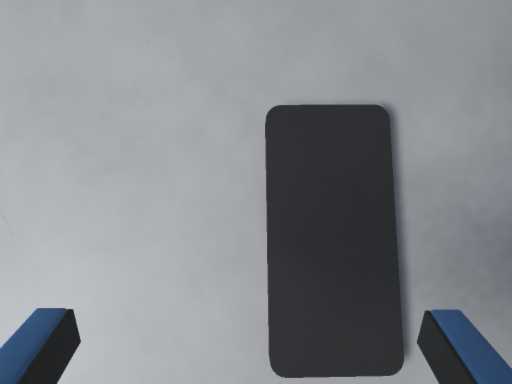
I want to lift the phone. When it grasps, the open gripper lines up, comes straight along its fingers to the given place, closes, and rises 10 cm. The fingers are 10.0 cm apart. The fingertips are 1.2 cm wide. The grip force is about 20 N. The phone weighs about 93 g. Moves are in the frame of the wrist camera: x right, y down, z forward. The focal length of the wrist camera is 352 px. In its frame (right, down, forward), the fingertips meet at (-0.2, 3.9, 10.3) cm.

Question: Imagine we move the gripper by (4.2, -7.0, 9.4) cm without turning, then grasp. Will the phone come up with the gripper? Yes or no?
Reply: No
